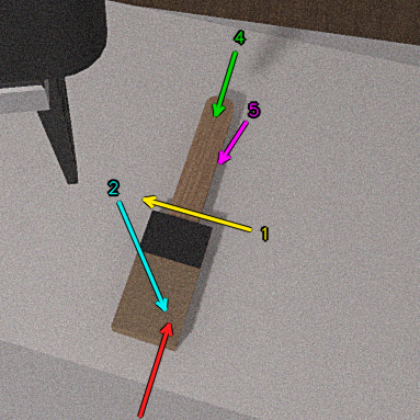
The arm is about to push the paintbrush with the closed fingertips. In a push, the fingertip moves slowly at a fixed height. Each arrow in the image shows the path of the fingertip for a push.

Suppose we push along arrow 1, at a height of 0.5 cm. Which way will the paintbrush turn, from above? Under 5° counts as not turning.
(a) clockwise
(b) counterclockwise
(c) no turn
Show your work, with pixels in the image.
The push goes from (250, 229) to (144, 199).
In the image, it goes mostly left.
The center of mass is at (180, 226).
The push's line passes above the center of mass.
Pushing left, above the center of mass, turns it counterclockwise.
Answer: b
